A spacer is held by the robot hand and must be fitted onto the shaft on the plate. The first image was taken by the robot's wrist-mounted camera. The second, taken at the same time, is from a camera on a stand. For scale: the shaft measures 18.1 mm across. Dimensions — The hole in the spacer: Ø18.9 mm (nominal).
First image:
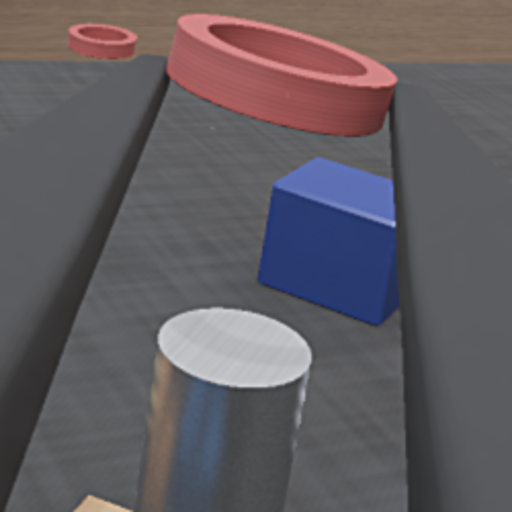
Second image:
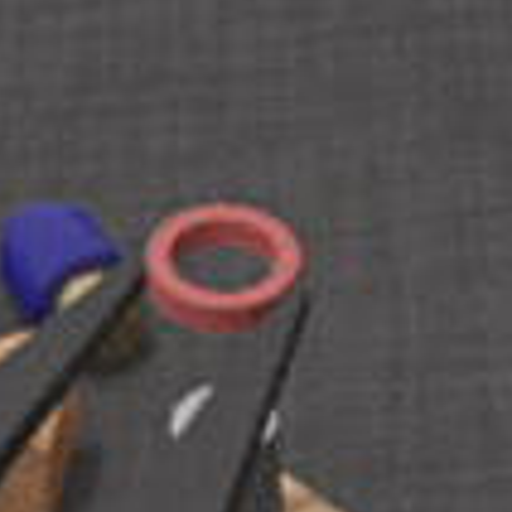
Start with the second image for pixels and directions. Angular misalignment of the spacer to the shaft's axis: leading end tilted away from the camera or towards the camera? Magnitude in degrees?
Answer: 1° towards

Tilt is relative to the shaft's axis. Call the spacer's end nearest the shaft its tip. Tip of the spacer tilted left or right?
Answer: Left

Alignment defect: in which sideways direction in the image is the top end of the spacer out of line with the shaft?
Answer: Right

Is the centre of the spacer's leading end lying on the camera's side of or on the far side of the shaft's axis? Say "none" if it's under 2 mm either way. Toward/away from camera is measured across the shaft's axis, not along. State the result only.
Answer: Far side
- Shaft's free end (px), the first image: (235, 345)
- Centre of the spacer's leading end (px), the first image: (274, 97)
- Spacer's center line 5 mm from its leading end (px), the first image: (285, 56)
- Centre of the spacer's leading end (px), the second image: (221, 281)
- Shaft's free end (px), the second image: (224, 421)
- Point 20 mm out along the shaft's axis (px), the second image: (214, 338)
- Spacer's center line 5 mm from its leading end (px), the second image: (223, 260)
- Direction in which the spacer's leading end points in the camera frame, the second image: [-0.12, 0.85, 0.52]
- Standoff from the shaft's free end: 29.5 mm
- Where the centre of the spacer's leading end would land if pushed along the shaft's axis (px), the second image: (235, 404)
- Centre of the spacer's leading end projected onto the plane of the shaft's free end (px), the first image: (236, 328)

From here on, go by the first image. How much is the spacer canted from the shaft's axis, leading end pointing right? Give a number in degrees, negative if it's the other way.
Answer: -6

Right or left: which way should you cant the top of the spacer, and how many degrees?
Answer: Left, 6 degrees

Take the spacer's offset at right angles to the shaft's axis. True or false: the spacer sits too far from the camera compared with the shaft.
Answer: True

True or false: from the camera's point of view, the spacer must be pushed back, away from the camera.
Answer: False
